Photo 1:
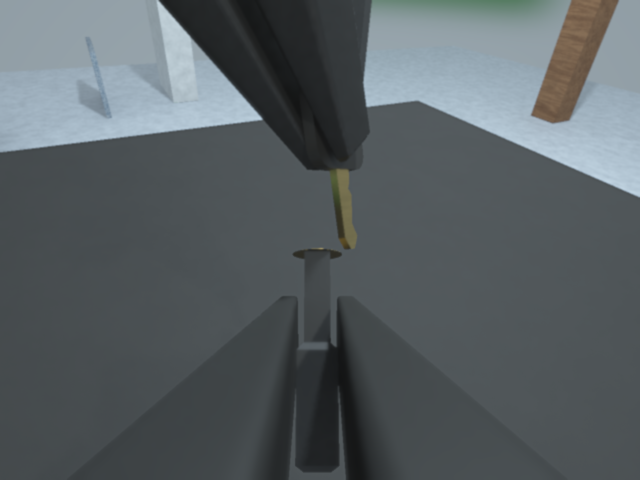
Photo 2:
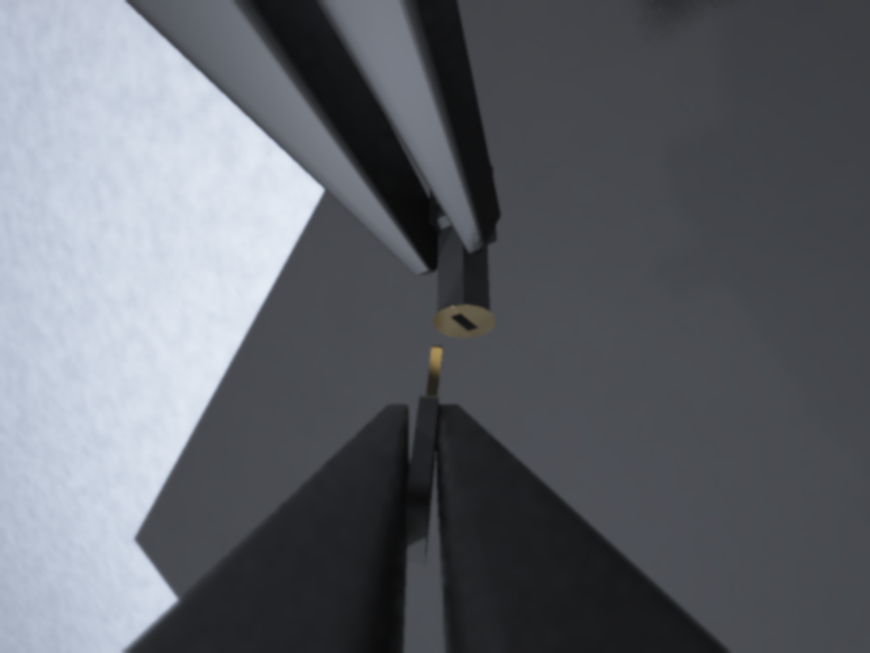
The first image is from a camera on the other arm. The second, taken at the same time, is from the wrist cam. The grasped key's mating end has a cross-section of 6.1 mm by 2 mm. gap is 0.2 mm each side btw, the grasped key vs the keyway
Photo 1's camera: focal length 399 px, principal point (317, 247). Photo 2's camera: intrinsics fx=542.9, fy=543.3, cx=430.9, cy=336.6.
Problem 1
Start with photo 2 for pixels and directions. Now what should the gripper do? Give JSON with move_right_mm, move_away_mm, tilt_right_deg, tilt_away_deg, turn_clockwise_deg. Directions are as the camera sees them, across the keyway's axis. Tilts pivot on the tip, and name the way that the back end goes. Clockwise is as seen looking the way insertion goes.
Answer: {"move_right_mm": 5.3, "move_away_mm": -6.7, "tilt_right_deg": 3, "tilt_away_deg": 19, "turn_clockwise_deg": -36}
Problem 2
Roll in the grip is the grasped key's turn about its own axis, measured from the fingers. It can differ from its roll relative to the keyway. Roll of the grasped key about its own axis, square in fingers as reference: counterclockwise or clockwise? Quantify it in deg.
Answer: 1 degree clockwise
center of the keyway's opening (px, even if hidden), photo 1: (317, 254)
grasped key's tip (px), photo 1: (349, 248)
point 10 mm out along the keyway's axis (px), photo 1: (317, 215)
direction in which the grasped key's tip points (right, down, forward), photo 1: [0.13, 0.99, 0.06]
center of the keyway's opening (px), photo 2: (464, 322)
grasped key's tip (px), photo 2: (437, 348)
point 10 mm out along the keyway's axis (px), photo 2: (465, 369)
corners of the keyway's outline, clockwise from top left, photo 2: (449, 316), (460, 312), (478, 327), (468, 331)
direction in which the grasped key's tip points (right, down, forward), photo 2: [0.08, -0.66, 0.75]
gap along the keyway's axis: 2.1 mm
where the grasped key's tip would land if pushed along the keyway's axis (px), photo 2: (437, 339)
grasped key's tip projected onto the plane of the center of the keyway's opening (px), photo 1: (349, 257)
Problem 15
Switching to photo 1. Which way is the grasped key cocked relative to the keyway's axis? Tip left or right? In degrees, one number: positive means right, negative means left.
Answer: 7
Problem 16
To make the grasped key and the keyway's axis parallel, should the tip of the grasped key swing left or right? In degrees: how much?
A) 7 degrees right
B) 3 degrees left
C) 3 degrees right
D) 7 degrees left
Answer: D
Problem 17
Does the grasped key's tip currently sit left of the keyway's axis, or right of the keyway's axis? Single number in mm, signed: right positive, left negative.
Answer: 8.0
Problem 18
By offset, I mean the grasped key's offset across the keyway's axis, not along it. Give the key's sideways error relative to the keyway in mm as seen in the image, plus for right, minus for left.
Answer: +8.0 mm
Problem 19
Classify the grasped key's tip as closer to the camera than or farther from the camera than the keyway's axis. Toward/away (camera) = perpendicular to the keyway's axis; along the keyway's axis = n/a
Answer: farther
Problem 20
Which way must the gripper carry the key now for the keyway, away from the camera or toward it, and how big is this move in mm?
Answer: Toward the camera, 3.0 mm.
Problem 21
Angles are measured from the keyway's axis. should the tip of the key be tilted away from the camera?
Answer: no
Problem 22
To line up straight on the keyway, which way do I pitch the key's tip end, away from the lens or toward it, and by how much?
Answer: Toward the lens, 18°
